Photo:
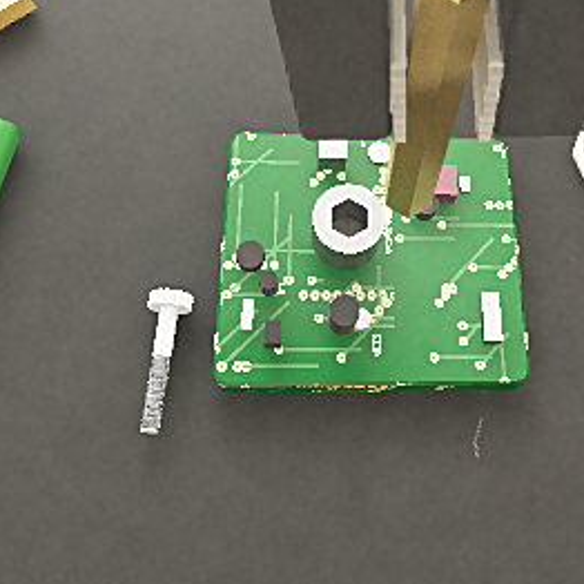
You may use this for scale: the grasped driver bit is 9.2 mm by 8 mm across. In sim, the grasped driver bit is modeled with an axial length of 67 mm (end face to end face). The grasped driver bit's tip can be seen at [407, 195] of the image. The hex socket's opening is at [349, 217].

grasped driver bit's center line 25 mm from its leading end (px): [421, 132]
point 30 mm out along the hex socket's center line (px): [359, 162]
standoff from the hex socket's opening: 44 mm
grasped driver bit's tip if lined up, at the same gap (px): [365, 130]
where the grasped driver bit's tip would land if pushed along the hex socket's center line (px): [382, 272]
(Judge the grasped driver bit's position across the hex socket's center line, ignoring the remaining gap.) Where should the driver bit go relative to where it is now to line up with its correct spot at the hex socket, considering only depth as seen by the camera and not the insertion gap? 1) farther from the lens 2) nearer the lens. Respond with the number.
1
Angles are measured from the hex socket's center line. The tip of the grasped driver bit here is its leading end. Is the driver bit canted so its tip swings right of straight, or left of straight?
Right
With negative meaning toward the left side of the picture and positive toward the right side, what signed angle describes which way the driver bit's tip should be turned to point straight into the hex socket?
-2°
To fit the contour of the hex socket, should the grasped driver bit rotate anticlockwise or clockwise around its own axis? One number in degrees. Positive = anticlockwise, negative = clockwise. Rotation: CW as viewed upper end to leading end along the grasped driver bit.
+1
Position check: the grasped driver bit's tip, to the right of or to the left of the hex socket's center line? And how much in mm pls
right, 10 mm
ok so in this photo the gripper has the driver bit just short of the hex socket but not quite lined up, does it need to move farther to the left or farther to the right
farther to the left
